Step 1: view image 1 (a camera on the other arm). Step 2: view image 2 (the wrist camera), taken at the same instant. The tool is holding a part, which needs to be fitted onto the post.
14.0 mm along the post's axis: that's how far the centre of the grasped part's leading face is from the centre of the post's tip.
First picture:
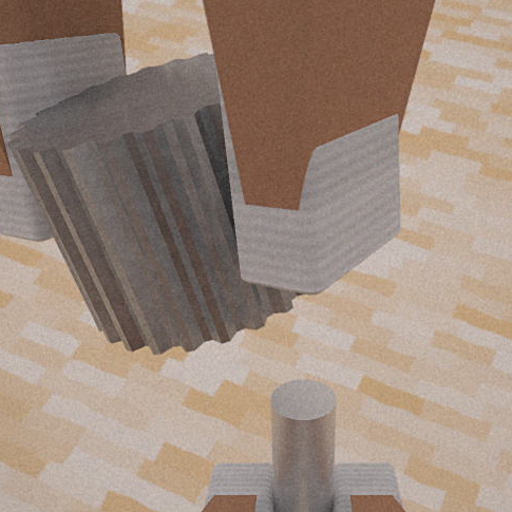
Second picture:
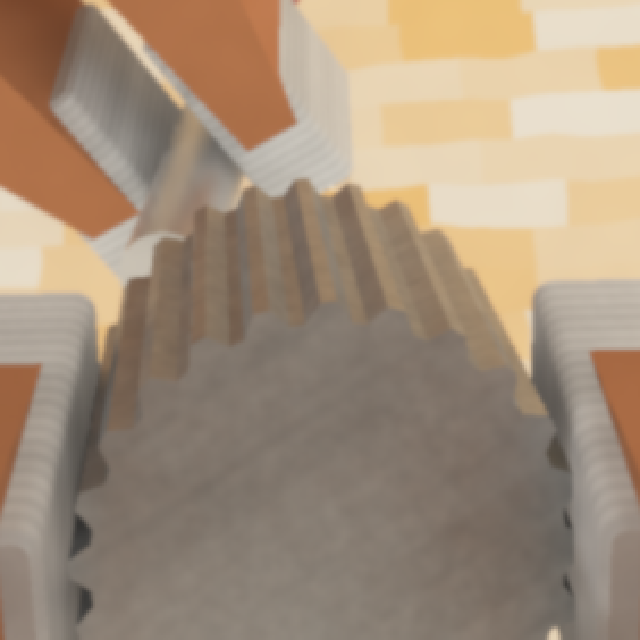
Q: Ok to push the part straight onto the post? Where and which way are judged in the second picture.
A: No. Tilt the part's tail end 6° to the left and 13° further from the camera, pivoting on its leading end. Shift the part 12.5 mm to the left and 3.8 mm further from the camera. Then guide it straight on.

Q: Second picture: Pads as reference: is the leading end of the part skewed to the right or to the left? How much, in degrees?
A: Left, 4°
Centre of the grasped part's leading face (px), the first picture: (213, 276)
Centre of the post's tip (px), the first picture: (303, 398)
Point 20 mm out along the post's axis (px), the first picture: (303, 254)
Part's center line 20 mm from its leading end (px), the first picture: (158, 126)
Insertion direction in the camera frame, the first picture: [0.00, 0.90, 0.43]
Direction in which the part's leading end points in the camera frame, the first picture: [0.24, 0.84, 0.48]
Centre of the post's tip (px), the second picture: (166, 276)
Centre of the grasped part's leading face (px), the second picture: (303, 377)
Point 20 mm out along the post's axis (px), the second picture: (114, 429)
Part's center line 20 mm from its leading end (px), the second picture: (325, 522)
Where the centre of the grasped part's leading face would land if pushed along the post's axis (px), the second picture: (318, 274)
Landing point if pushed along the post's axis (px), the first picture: (219, 369)
